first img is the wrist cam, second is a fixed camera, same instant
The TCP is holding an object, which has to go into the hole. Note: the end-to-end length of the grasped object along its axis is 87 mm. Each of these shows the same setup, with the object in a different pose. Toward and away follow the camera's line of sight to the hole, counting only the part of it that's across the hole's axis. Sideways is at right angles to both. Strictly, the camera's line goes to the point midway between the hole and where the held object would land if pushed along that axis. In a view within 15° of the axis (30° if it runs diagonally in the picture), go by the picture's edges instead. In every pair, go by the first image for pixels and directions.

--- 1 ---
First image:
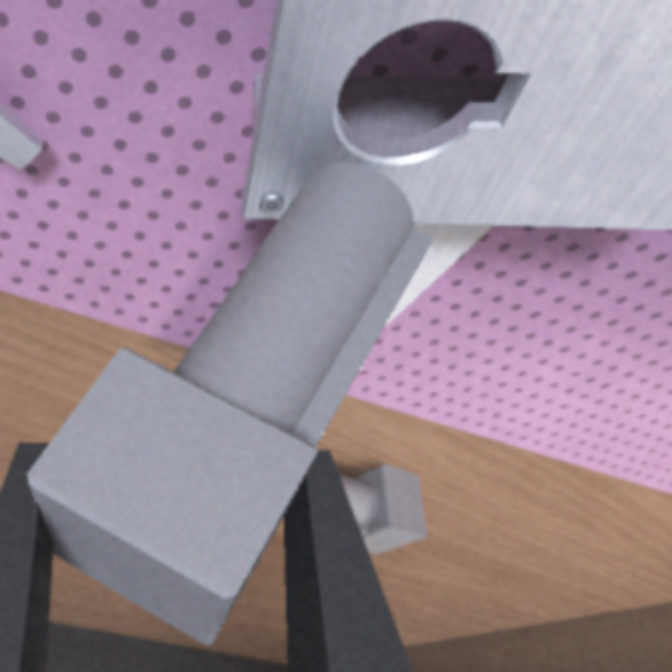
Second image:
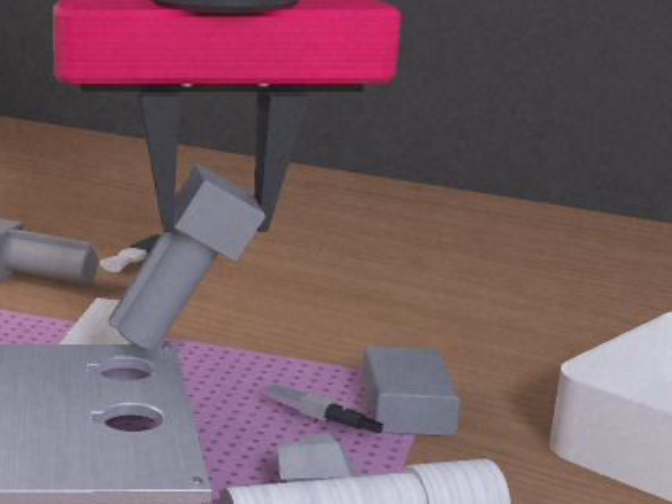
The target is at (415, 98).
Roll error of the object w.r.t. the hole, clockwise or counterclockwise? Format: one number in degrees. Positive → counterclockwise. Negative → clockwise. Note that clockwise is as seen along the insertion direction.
0.0
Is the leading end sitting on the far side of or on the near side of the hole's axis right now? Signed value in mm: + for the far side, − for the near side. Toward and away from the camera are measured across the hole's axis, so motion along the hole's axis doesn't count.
15.3
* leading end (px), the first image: (356, 212)

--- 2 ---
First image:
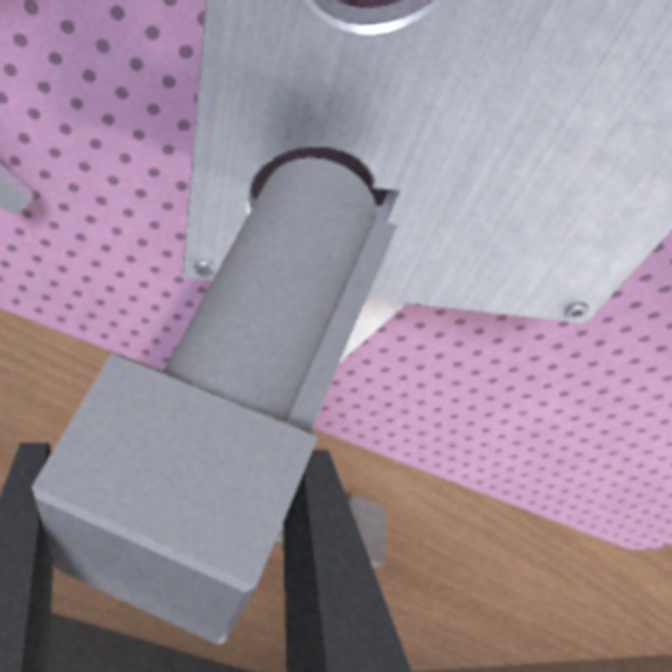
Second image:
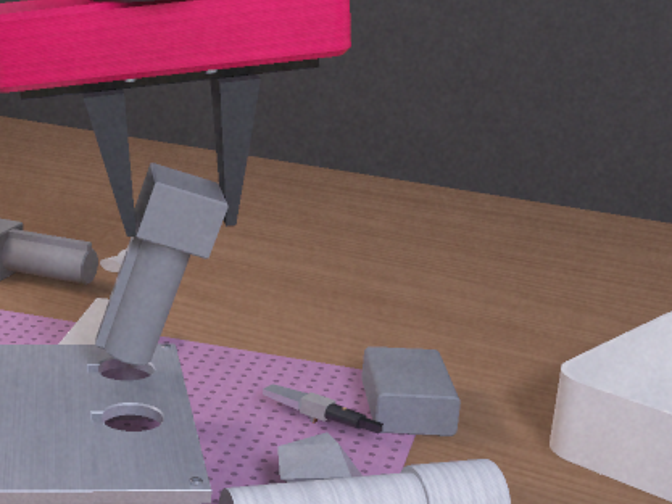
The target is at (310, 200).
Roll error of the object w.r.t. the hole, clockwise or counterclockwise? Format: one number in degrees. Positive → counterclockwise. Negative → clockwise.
-0.5
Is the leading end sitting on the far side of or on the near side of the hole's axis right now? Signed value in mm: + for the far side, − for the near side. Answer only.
-9.4
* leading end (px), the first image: (319, 206)

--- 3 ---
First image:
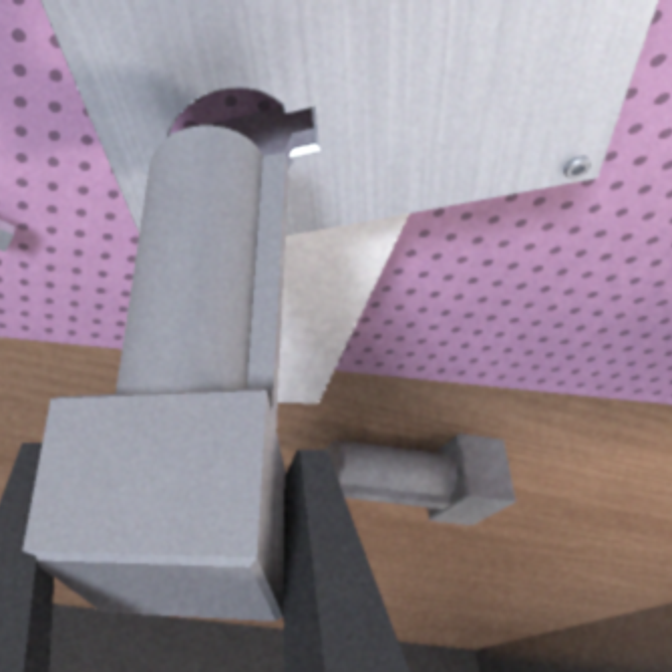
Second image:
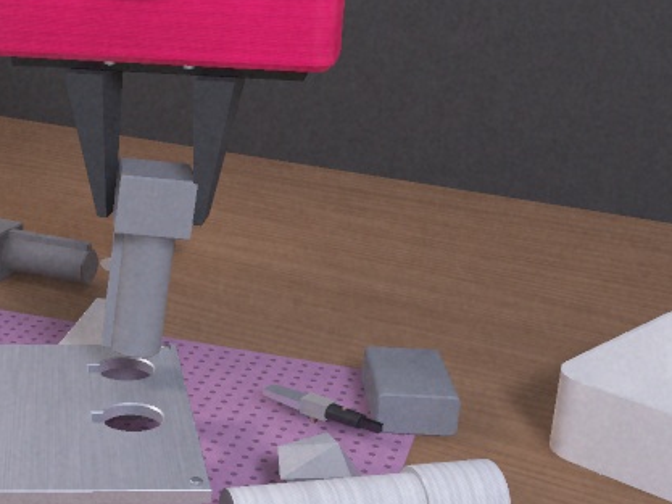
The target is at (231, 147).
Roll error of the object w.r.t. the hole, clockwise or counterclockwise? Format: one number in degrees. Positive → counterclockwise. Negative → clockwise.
-1.1
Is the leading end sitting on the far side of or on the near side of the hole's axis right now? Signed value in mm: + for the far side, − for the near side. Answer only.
-5.8
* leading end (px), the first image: (208, 171)

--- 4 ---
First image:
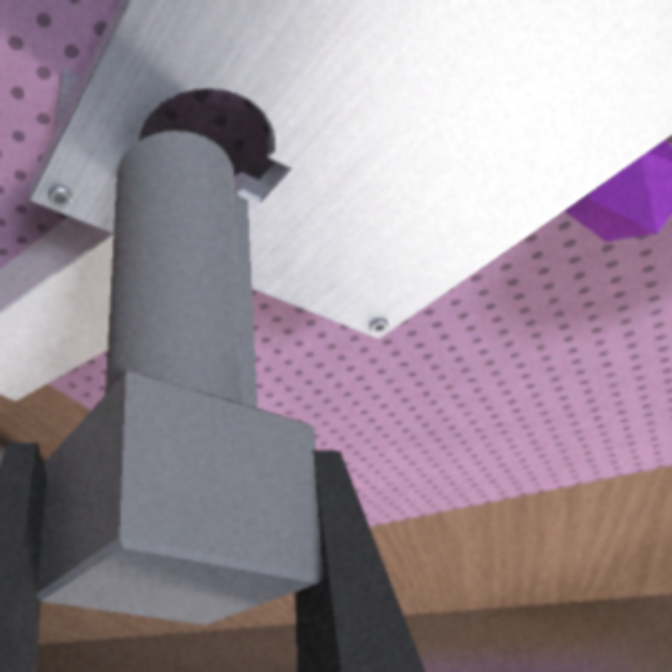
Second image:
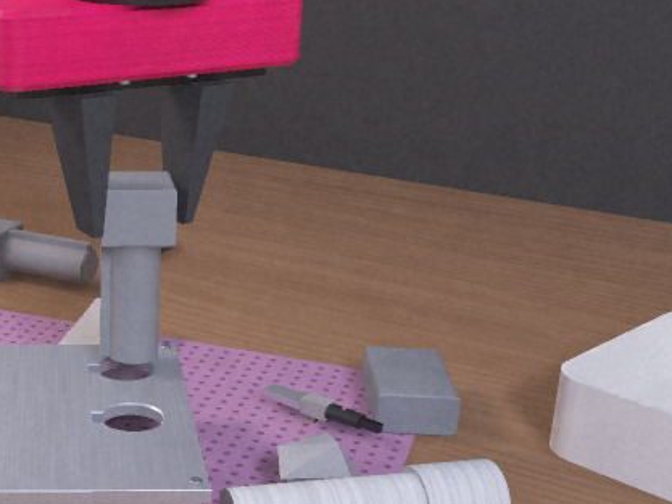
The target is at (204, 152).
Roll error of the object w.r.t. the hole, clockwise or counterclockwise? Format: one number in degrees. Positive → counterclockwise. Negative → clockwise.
1.0
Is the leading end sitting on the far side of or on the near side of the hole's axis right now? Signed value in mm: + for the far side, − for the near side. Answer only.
2.4
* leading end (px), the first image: (175, 177)

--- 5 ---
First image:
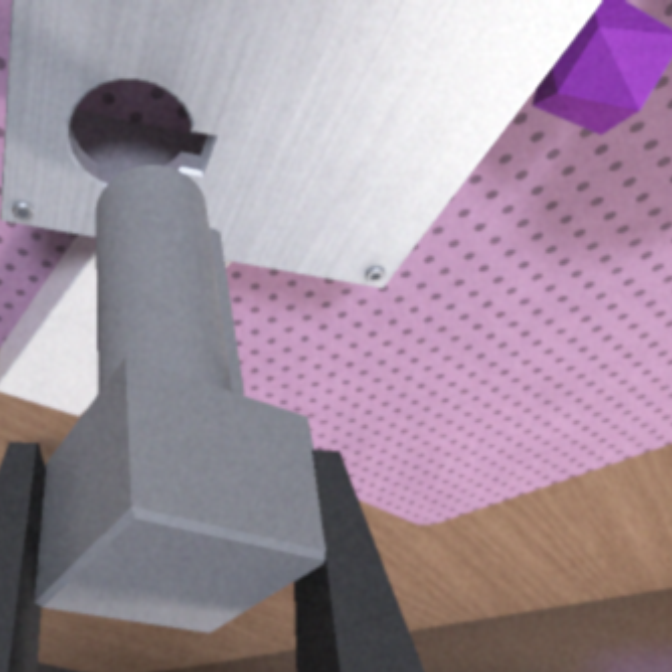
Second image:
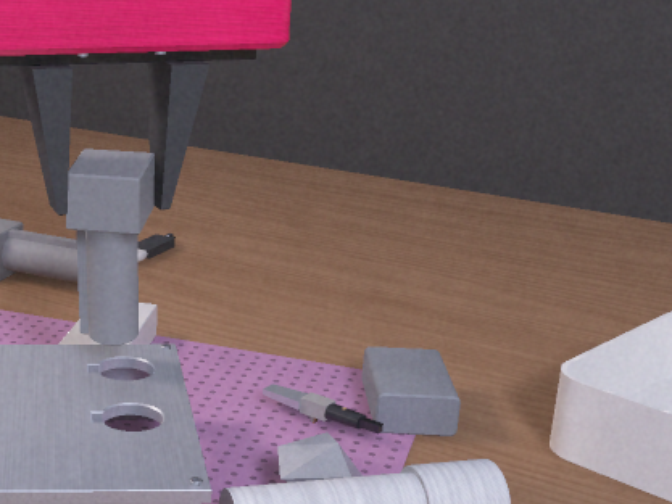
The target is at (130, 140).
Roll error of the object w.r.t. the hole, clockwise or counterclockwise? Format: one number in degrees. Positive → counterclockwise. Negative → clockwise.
-15.9
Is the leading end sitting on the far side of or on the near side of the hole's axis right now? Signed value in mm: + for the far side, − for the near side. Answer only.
5.2
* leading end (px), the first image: (150, 211)
